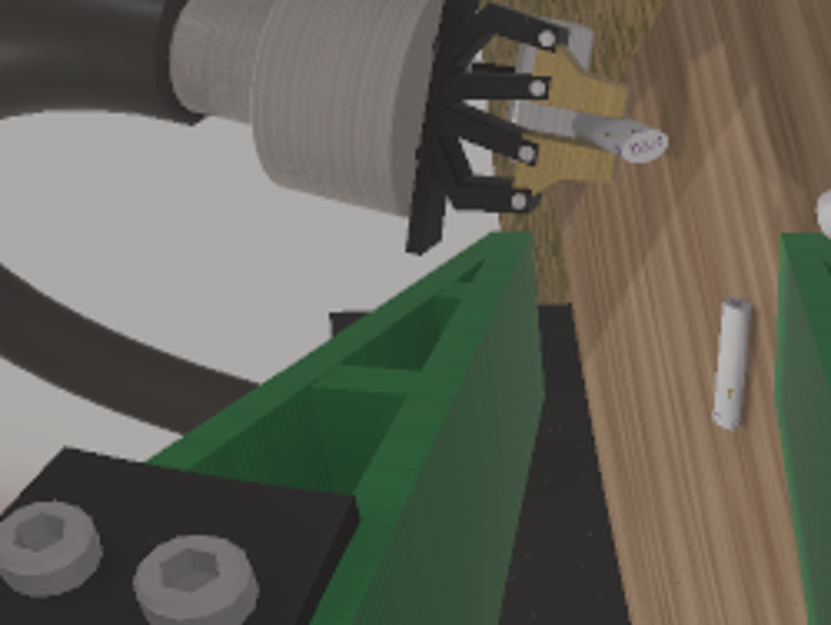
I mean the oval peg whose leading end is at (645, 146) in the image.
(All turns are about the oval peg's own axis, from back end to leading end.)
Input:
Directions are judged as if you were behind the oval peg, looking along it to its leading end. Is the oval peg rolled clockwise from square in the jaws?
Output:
yes
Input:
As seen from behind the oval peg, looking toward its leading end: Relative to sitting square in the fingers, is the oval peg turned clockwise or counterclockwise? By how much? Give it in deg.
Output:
clockwise, 24 deg
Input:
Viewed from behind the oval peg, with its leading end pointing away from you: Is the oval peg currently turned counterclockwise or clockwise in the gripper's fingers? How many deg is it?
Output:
clockwise, 24 deg
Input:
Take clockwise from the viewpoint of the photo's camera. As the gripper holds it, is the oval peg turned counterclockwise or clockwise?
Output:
counterclockwise
